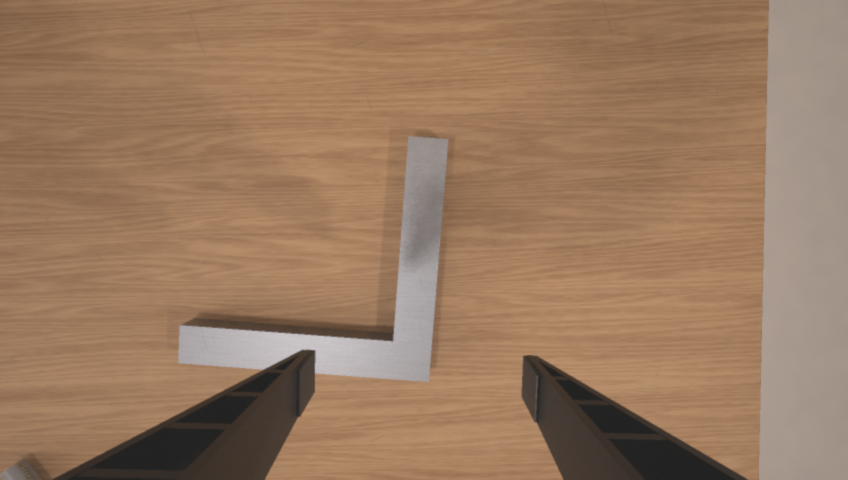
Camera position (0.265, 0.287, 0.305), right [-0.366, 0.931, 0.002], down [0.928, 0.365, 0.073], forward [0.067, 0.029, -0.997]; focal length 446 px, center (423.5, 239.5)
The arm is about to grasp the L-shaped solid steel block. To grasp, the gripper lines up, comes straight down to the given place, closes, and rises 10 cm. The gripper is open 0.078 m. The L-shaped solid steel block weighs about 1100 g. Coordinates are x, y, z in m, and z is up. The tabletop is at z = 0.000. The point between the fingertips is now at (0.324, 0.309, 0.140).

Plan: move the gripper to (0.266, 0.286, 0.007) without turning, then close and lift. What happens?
It swings in the fingers, since they grip too far from its center of mass.
